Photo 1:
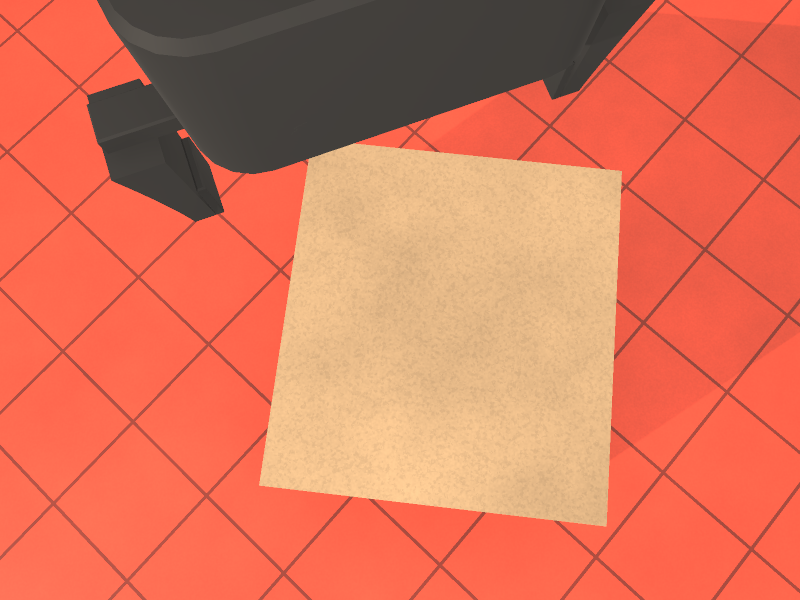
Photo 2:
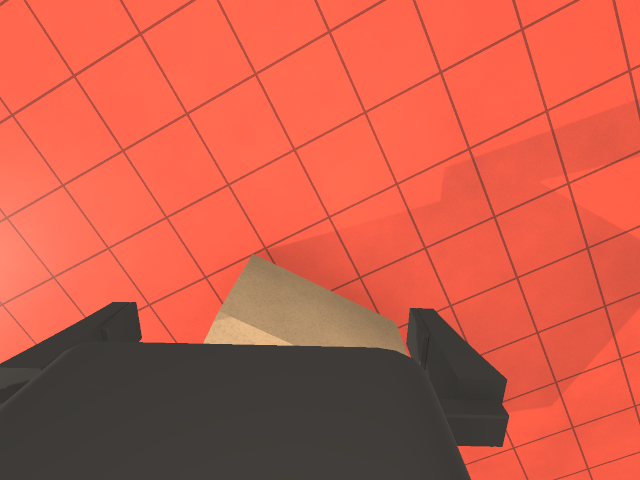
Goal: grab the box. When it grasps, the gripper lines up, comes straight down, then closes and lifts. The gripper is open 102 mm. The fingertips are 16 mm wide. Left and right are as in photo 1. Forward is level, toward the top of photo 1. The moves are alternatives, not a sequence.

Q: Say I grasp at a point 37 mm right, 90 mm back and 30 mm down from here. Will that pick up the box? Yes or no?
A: No

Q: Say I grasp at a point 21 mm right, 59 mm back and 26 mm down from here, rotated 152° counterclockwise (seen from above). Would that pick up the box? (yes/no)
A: yes

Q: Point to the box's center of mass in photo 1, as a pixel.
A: [442, 337]
